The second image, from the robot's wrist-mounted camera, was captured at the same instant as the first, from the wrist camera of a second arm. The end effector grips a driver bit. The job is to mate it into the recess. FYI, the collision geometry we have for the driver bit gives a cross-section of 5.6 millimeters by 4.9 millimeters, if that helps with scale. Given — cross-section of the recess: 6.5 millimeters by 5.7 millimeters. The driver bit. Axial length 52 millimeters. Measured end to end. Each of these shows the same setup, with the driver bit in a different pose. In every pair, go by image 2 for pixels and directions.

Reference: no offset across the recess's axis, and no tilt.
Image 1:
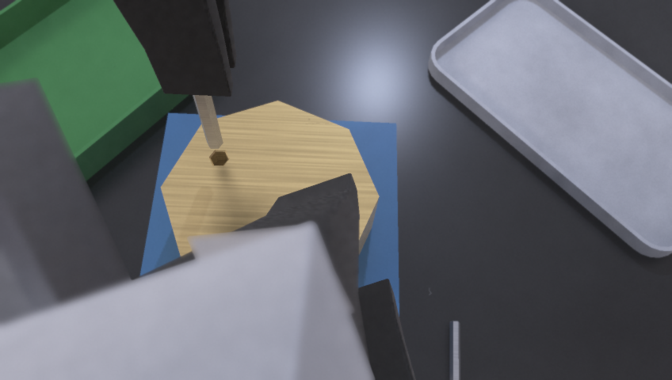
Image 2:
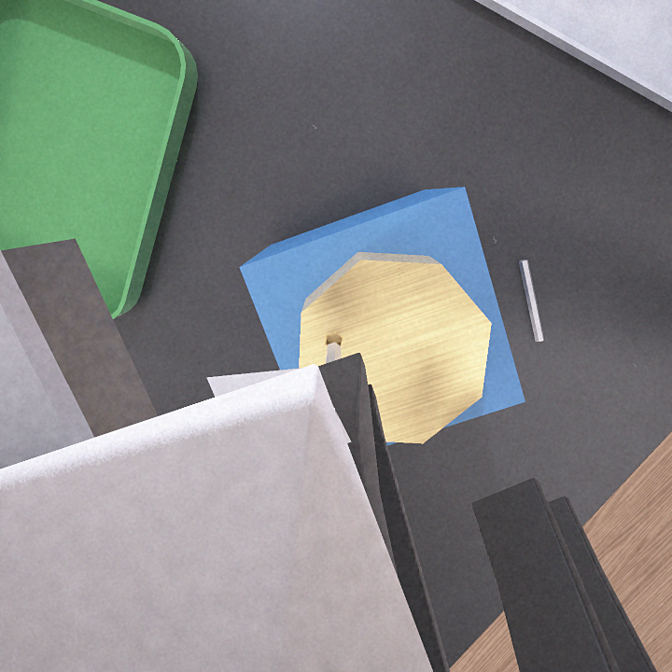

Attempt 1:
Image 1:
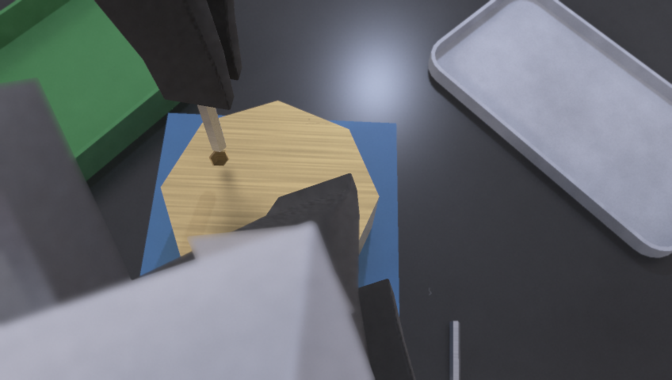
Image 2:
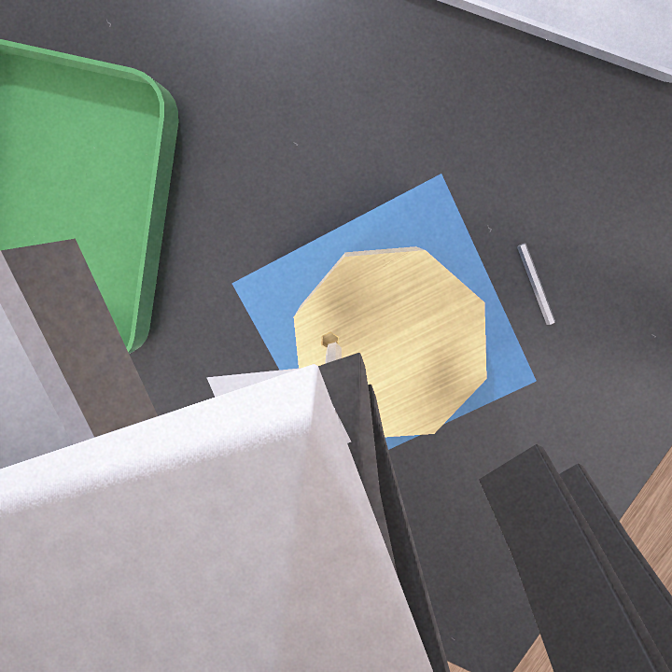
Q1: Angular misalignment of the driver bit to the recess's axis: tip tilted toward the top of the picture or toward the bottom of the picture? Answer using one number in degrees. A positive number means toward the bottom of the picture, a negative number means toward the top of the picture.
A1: -3

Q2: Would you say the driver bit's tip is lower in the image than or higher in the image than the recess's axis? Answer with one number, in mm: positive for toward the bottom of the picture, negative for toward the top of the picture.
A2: 0

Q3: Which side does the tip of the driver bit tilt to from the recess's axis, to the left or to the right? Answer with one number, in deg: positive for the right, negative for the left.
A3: -1

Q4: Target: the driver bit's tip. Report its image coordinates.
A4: (333, 349)

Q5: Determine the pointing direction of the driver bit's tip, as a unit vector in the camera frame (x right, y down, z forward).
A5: [0.01, -0.25, 0.97]

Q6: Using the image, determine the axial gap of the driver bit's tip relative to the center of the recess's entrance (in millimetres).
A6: 11

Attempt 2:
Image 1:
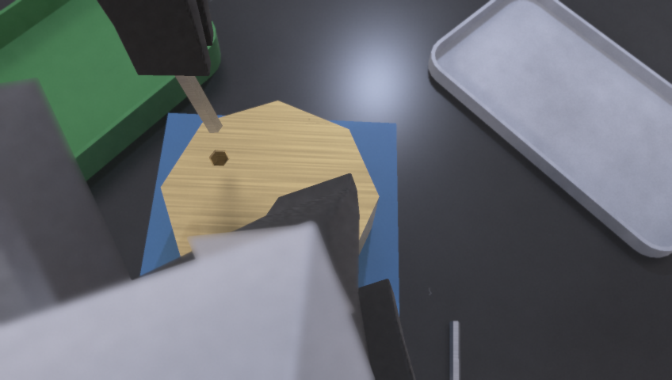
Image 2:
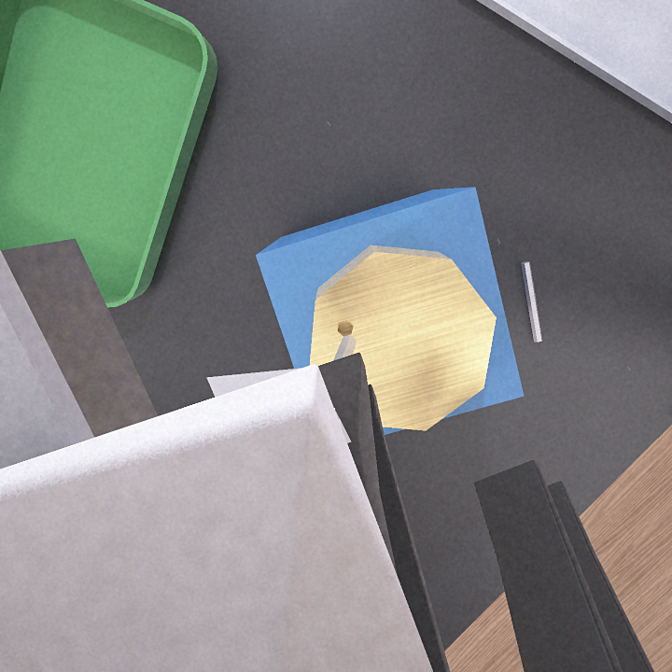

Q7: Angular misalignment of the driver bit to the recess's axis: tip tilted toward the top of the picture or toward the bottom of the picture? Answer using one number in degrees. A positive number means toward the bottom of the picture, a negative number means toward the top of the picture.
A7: -4

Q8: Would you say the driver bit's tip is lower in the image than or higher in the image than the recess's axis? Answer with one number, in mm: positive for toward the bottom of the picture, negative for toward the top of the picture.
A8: -1

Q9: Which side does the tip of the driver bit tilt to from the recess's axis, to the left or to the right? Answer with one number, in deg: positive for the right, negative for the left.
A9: 8

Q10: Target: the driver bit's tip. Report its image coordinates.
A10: (349, 341)

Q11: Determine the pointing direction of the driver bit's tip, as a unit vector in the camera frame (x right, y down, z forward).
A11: [0.14, -0.32, 0.94]

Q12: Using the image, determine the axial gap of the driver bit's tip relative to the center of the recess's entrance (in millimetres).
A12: 21

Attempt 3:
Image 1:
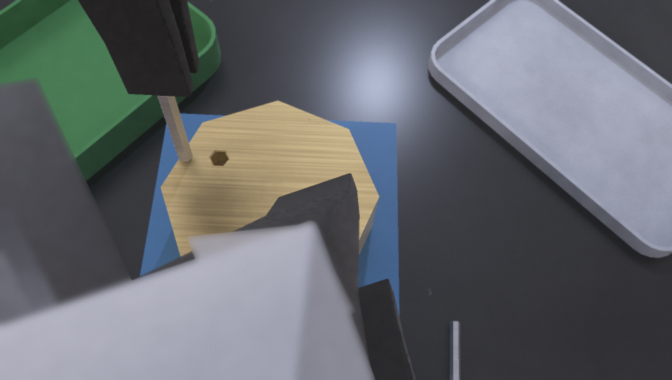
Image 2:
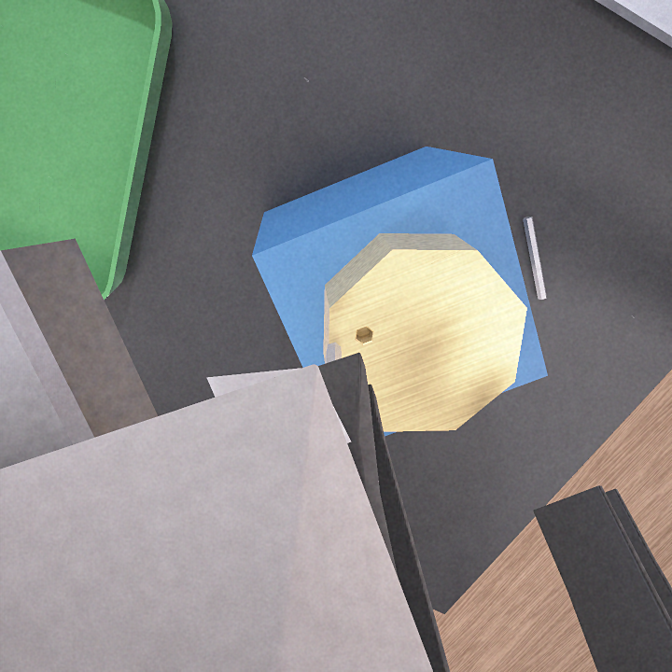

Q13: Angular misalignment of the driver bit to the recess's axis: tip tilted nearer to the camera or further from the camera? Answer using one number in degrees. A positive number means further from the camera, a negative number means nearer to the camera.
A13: 8

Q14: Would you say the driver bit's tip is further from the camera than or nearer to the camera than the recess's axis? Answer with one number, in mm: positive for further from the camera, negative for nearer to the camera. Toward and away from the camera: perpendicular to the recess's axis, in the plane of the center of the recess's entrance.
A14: 2

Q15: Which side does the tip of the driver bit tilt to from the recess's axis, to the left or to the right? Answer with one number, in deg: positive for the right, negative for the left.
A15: 3

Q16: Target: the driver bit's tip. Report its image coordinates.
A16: (333, 349)

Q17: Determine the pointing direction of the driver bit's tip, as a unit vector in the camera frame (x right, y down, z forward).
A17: [0.01, -0.25, 0.97]

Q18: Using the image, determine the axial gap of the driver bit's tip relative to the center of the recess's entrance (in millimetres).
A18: 1
